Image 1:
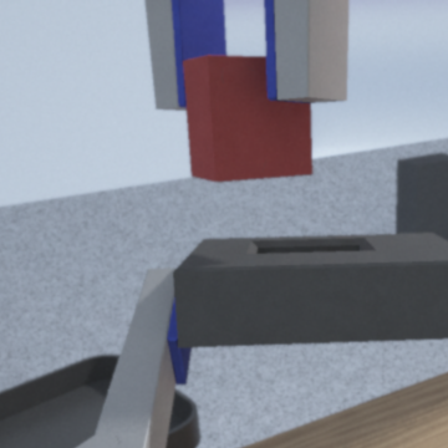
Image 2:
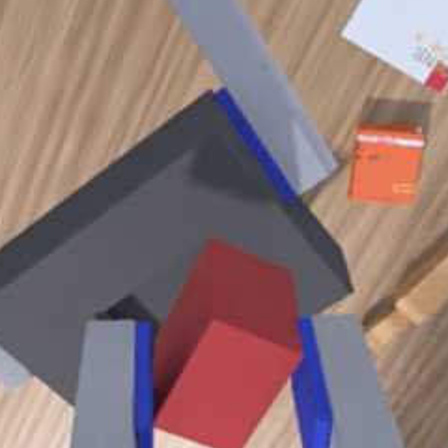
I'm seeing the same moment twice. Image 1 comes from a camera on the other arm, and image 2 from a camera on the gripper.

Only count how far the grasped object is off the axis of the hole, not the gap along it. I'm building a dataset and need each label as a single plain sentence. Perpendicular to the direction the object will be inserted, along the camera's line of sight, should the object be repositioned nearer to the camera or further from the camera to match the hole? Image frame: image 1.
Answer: It should be repositioned further from the camera.
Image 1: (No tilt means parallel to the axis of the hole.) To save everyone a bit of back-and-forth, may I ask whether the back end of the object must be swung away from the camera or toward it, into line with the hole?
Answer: Away
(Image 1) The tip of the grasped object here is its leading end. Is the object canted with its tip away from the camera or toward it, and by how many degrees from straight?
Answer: Tip away from the camera, 4°
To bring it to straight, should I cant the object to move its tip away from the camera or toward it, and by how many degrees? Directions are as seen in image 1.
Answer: Tip toward the camera, 4°
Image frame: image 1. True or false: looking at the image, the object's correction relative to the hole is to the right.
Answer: True
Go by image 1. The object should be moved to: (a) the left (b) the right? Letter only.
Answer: b
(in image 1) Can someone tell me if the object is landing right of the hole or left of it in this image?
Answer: It's landing left of it.
